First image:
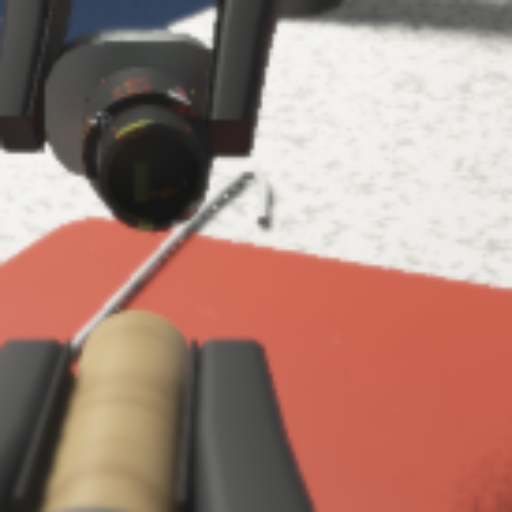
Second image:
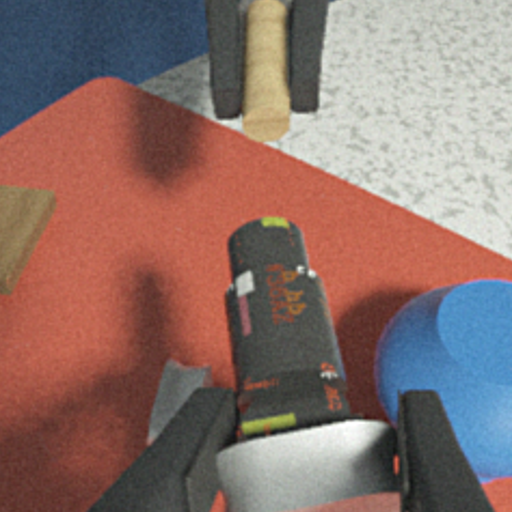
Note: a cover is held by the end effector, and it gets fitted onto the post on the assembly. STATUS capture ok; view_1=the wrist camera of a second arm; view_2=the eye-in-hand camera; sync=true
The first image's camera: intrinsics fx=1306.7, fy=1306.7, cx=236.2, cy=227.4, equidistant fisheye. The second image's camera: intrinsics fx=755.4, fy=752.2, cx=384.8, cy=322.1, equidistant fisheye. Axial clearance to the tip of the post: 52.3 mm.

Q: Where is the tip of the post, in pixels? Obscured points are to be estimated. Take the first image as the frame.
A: (137, 362)
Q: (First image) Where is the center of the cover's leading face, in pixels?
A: (154, 179)
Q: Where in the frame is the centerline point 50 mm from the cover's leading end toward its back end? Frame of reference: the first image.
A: (139, 117)
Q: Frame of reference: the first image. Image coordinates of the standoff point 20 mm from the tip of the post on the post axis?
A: (146, 309)
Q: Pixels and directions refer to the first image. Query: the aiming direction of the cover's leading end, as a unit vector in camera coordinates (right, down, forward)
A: [0.12, 0.28, -0.95]
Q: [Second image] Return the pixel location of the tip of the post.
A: (266, 125)
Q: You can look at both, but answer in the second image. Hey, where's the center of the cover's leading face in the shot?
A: (264, 241)
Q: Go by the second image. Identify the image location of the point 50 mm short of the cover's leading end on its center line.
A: (299, 431)
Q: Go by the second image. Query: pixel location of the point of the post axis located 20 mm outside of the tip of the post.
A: (266, 174)
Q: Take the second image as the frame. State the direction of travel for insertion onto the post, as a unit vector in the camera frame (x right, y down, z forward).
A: [-0.11, -0.85, 0.52]
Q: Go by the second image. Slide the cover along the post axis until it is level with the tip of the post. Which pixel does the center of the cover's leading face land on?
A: (263, 97)
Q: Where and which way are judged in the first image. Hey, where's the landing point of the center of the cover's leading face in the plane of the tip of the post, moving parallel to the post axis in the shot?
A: (132, 282)
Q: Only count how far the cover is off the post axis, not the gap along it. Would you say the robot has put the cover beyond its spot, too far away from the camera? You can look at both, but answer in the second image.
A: No
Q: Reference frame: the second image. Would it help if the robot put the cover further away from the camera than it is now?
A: Yes
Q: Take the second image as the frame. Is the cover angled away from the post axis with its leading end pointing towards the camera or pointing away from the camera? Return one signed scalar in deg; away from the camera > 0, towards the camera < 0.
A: 1
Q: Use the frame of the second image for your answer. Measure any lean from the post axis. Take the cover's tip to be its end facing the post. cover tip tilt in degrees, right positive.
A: -7
